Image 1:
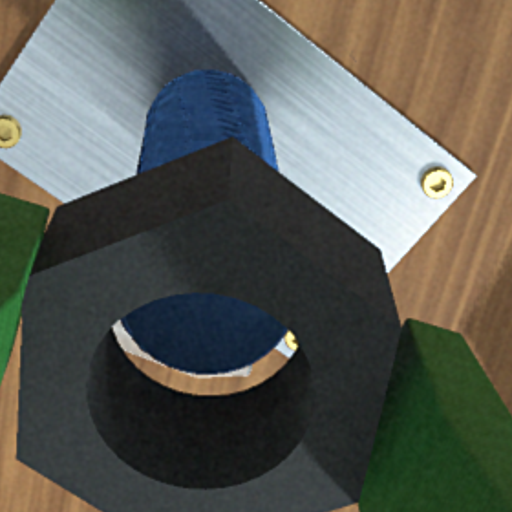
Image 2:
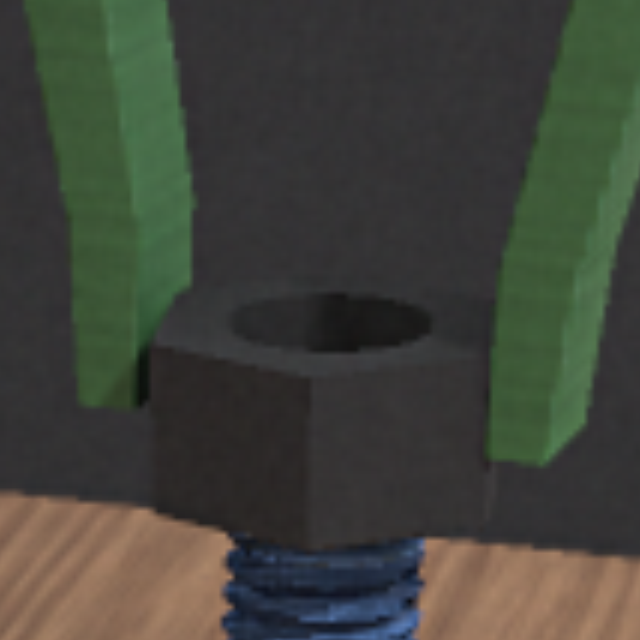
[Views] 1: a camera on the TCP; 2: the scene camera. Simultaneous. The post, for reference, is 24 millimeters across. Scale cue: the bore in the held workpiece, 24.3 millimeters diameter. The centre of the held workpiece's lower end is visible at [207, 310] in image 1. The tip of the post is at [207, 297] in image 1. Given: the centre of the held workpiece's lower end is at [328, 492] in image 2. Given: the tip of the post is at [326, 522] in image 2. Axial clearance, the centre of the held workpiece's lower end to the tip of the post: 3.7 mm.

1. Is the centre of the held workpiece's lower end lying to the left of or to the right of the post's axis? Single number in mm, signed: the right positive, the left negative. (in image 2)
0
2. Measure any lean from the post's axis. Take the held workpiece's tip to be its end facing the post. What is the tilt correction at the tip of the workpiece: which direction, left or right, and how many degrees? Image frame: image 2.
Left, 2°
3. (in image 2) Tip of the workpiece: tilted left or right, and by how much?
Right by 2°
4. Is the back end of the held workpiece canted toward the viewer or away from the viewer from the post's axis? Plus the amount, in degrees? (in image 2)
Toward, 1 degree
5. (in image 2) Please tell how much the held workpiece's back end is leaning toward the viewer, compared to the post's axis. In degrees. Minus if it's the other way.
1
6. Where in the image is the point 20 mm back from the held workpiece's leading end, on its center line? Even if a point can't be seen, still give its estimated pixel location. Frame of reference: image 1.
[200, 394]
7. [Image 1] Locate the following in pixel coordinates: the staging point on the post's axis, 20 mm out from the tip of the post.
[207, 375]
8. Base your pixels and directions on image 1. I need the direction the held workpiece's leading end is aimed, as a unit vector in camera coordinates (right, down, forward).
[0.04, -0.49, 0.87]
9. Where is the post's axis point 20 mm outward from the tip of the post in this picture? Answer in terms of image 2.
[335, 356]
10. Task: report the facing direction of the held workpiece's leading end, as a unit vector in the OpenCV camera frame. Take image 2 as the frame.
[0.01, 0.93, 0.37]
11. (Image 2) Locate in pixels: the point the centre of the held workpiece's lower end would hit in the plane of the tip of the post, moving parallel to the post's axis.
[326, 522]
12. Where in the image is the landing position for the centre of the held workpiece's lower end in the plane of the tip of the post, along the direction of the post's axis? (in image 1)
[207, 297]
